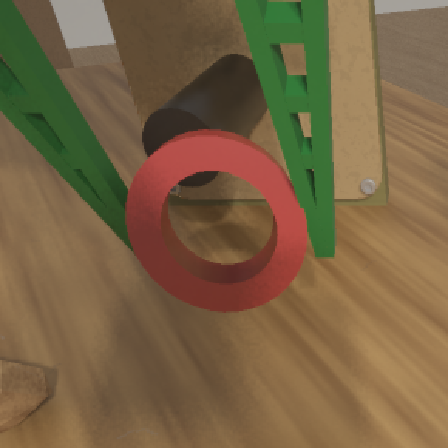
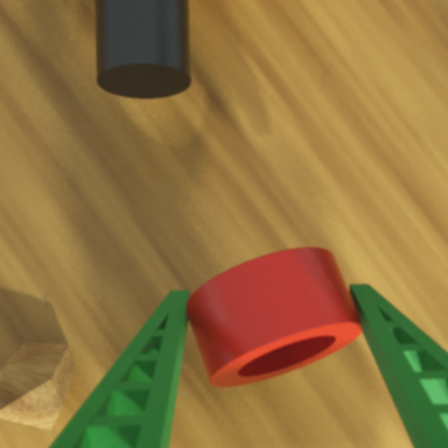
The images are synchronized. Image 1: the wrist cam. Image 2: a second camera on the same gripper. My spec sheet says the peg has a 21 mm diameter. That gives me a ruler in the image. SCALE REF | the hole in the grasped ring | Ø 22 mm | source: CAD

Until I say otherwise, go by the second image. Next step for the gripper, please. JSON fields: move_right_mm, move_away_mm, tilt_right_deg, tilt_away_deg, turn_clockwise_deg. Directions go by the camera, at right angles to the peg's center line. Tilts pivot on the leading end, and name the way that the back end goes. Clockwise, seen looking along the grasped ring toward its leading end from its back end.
{"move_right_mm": -24.0, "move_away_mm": 2.0, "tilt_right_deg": -16, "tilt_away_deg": 13, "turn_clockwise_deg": 0}
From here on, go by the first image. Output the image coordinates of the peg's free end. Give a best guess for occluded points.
(182, 149)
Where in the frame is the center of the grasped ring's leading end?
(222, 214)
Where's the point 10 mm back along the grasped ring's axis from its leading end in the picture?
(221, 222)
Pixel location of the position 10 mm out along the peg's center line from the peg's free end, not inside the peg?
(169, 161)
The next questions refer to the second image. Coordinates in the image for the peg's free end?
(144, 82)
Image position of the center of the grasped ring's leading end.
(260, 283)
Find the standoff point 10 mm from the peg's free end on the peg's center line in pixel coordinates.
(145, 125)
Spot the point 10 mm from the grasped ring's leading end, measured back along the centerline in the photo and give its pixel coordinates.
(275, 326)
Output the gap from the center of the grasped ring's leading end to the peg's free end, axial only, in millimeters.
46.2
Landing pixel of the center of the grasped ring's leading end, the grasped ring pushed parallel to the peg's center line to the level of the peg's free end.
(252, 77)
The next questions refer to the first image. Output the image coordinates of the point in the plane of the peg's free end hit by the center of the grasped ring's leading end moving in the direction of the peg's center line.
(268, 146)
